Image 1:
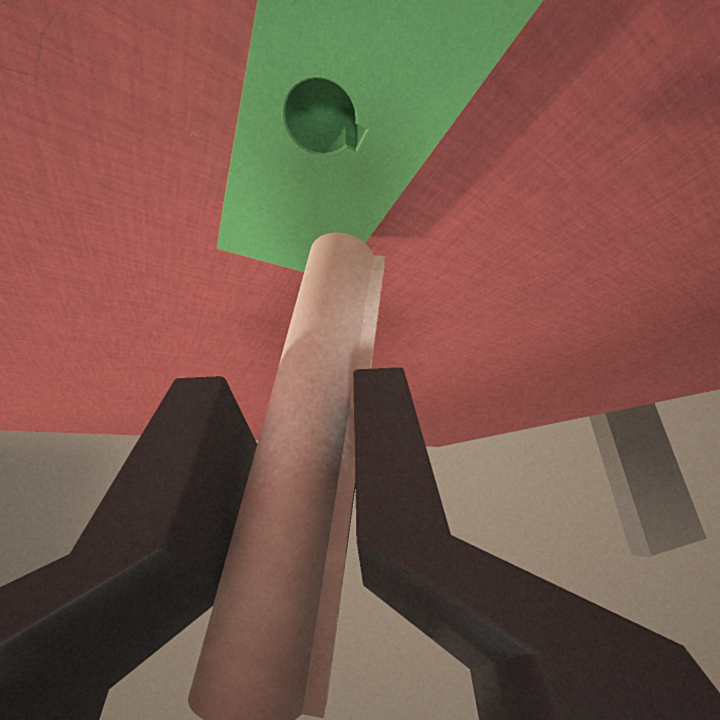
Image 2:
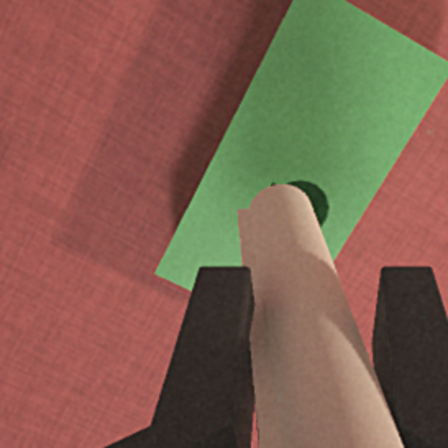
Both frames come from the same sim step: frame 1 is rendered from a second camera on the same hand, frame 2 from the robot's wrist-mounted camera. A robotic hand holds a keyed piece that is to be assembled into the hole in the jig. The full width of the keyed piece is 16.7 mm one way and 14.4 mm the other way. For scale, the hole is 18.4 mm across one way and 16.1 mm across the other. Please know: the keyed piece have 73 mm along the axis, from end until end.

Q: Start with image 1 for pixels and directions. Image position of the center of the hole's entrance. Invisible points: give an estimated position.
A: x=320, y=120

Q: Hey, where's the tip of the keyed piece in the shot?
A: x=342, y=258

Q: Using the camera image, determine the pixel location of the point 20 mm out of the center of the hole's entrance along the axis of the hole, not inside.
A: x=320, y=183

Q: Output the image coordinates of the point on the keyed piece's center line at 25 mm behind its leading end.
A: x=321, y=356

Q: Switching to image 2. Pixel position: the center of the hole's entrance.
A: x=299, y=207

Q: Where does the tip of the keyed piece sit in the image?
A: x=280, y=213

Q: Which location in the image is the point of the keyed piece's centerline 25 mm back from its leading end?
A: x=295, y=274

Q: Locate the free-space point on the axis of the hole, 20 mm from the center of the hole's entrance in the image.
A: x=297, y=236

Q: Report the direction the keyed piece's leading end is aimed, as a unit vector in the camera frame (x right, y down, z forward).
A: [-0.17, -0.40, 0.90]

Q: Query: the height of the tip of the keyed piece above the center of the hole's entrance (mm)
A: 31

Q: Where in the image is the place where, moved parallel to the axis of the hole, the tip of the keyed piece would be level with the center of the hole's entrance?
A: x=287, y=172

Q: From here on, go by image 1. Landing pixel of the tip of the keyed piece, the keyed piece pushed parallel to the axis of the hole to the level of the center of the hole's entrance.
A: x=339, y=162

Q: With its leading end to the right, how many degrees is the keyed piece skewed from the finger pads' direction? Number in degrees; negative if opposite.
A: 10

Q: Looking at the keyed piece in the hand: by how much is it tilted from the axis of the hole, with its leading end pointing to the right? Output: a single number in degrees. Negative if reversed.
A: 10

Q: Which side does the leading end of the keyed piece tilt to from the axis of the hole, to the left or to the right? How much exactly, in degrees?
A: 10° right

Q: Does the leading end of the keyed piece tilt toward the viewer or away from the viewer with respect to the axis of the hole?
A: away

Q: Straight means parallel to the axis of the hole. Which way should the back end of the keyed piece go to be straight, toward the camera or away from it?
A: Away from the camera, by 4°.

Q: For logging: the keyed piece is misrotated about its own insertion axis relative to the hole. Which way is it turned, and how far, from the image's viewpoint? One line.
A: counterclockwise 29 degrees

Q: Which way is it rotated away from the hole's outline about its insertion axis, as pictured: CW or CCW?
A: CCW

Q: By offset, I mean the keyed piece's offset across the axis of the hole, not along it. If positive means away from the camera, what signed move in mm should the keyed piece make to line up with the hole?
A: -10 mm

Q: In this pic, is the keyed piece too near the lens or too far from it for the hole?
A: Too far
